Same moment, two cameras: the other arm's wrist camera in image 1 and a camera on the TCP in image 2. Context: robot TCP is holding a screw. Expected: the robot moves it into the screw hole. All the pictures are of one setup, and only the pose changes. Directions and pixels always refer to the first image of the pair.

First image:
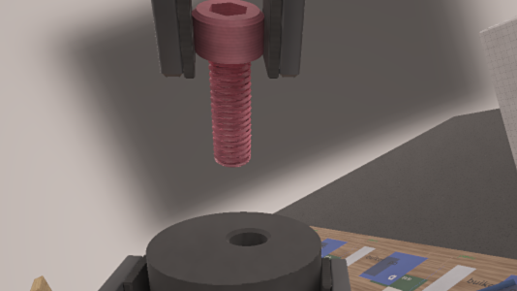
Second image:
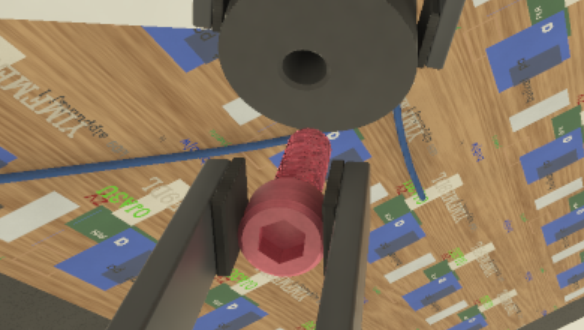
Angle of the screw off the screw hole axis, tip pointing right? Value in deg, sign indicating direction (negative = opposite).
-1
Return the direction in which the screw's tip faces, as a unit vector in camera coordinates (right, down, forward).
[-0.08, 0.74, 0.67]
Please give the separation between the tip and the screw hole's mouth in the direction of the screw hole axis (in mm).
21.7

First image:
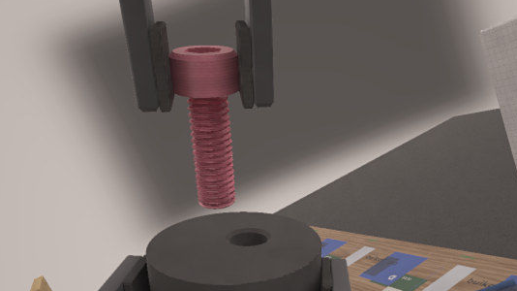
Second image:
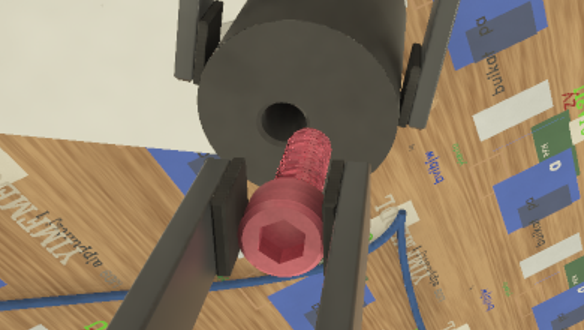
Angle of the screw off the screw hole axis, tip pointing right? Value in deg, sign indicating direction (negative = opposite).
1
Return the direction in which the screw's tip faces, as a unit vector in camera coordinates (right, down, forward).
[-0.01, 0.87, 0.49]
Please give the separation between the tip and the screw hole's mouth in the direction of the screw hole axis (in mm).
11.2

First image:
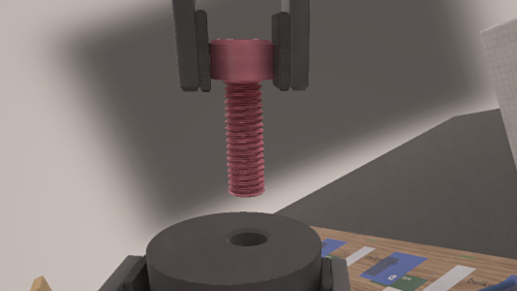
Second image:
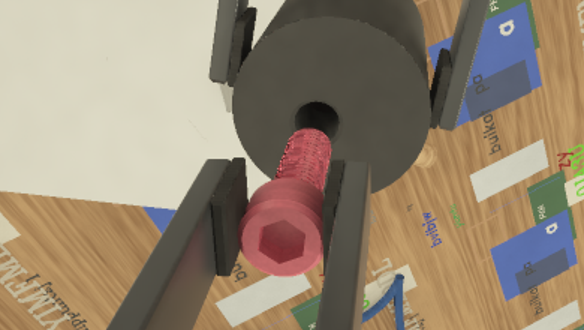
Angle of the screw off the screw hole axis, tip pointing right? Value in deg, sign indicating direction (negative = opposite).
0
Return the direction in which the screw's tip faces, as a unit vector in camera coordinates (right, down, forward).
[-0.01, 0.93, 0.37]
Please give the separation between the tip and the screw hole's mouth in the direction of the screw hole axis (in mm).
13.2

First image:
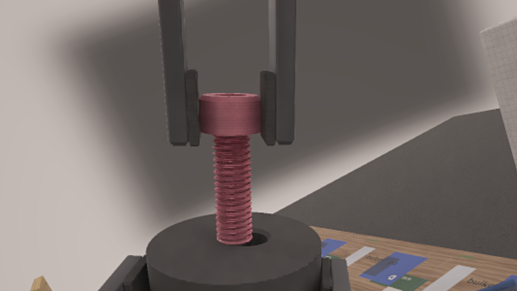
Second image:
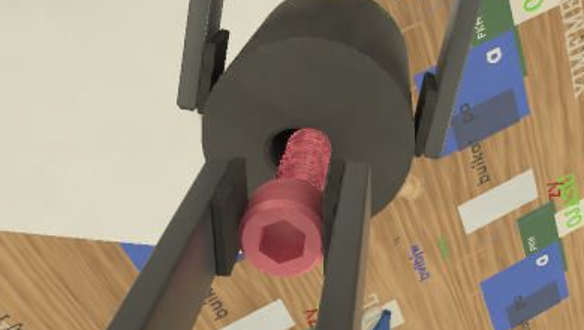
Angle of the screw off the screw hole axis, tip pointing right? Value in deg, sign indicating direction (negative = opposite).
-1
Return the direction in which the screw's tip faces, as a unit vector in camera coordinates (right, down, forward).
[-0.02, 0.94, 0.33]
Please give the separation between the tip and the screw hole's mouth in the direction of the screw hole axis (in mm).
0.4

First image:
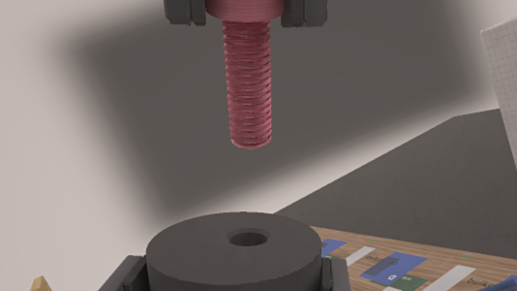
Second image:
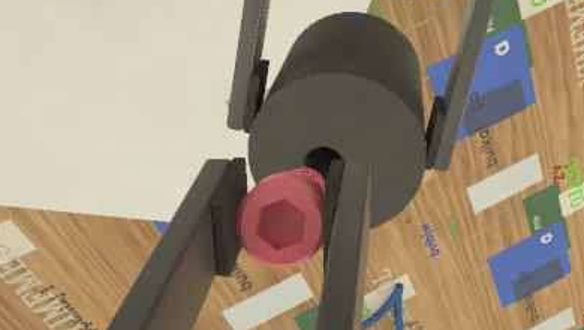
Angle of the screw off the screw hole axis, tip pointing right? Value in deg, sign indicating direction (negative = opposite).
1
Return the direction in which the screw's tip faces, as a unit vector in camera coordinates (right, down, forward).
[-0.04, 0.75, 0.66]
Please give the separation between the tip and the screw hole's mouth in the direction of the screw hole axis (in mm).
29.4

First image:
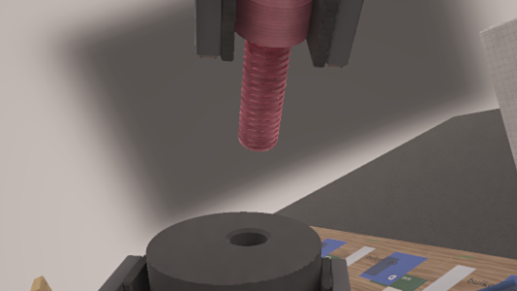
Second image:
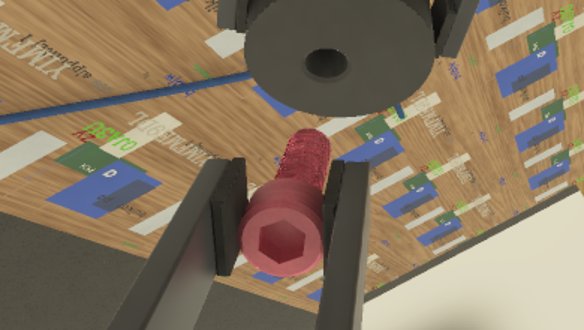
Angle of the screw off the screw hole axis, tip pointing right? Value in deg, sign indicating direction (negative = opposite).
-6
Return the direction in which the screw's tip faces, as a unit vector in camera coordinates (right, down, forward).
[-0.16, 0.64, 0.75]
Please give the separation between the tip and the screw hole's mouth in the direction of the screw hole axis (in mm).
28.2
